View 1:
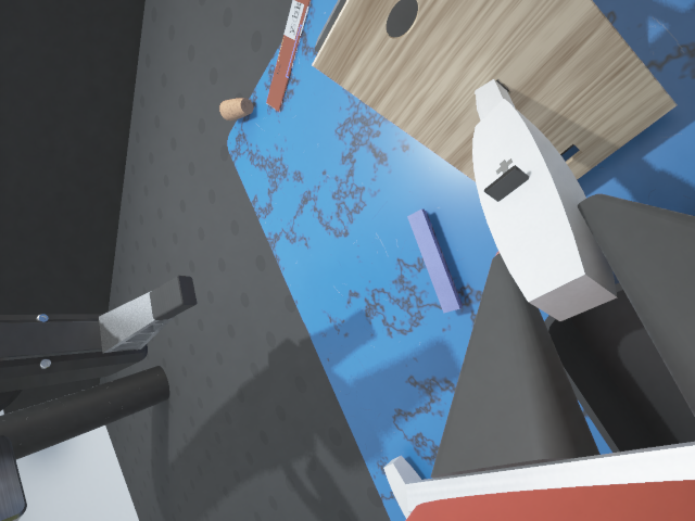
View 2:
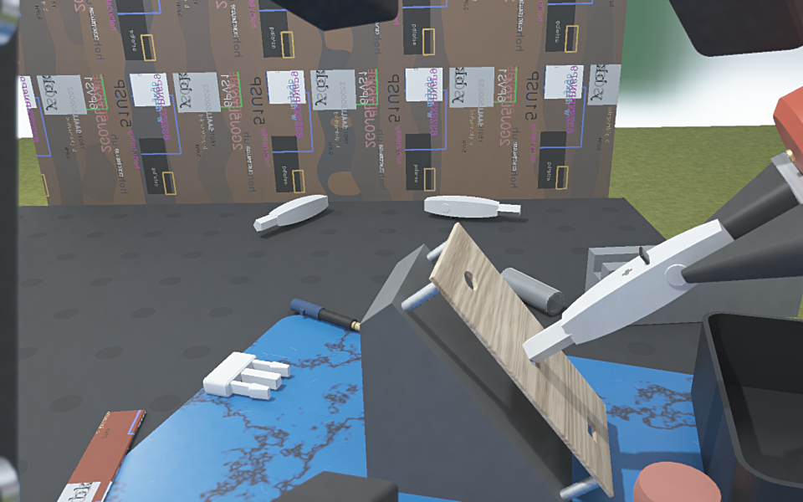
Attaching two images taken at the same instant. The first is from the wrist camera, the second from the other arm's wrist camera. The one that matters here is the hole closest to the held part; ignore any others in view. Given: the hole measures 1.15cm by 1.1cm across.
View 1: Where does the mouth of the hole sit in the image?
(493, 98)
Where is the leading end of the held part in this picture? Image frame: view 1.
(489, 95)
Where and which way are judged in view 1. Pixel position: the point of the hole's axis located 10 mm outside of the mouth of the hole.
(501, 109)
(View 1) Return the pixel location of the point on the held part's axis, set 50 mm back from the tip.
(521, 176)
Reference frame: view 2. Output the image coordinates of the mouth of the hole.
(532, 356)
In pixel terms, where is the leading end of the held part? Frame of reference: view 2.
(530, 351)
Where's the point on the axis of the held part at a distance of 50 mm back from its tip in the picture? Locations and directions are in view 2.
(632, 291)
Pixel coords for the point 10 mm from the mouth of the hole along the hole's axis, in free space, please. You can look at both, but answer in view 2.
(552, 344)
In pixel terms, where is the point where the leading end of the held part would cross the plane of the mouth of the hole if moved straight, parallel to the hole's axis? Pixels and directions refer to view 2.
(529, 352)
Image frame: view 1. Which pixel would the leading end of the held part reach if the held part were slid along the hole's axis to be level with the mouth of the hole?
(488, 94)
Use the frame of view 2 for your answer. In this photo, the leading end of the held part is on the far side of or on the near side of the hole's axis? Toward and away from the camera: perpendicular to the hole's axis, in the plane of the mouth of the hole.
near side
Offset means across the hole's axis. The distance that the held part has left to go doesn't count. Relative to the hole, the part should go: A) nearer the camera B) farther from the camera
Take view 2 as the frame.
B
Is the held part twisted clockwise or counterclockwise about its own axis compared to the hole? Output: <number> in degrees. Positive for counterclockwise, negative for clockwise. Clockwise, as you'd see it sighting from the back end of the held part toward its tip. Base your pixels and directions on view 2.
0
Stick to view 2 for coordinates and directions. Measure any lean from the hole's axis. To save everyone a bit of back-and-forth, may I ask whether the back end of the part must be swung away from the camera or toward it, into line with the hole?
Away
